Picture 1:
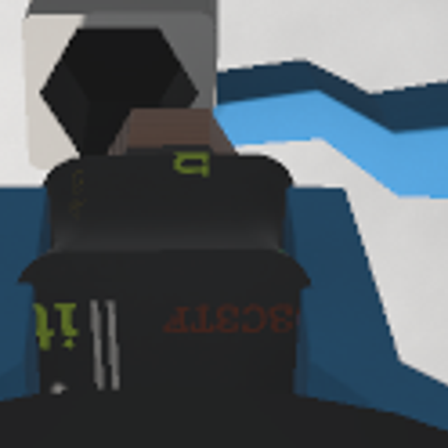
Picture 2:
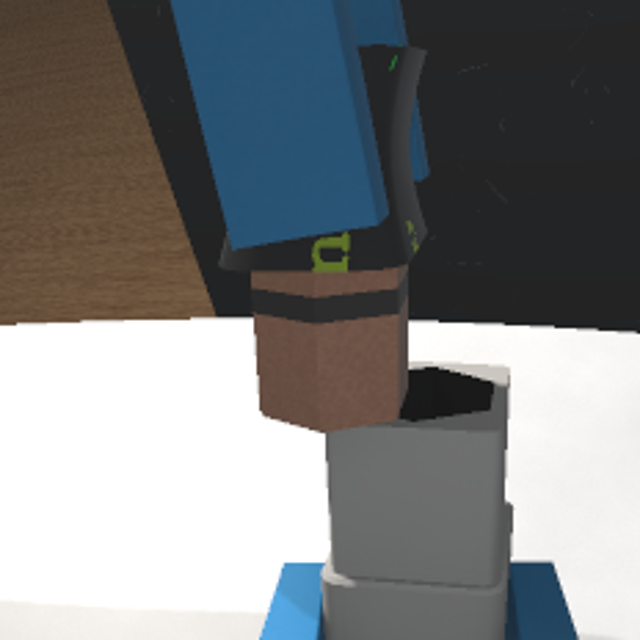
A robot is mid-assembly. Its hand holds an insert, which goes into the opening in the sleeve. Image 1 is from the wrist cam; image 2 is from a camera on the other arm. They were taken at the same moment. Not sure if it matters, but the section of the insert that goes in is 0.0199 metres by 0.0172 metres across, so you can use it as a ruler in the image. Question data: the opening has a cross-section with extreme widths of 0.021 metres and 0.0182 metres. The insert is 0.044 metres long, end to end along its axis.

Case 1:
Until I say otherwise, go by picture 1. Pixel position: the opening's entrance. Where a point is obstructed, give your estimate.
(118, 93)
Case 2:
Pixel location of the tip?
(172, 165)
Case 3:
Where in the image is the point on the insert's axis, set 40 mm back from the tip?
(165, 321)
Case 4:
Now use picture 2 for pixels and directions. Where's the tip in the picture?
(336, 405)
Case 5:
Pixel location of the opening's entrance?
(423, 391)
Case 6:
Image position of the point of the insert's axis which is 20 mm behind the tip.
(330, 250)
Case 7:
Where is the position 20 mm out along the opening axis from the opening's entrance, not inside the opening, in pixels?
(423, 243)
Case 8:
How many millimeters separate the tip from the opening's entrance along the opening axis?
0.4 mm
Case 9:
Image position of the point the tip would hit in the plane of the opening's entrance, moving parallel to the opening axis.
(336, 407)
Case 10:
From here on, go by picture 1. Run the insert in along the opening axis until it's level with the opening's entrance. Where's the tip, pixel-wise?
(172, 164)
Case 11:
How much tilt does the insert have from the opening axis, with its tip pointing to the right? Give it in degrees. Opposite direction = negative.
1
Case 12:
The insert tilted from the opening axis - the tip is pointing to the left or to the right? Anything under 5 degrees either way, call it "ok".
ok
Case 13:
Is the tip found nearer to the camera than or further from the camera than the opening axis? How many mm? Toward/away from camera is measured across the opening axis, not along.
Further, 9.9 mm
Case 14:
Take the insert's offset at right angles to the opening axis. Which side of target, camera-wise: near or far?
Far.
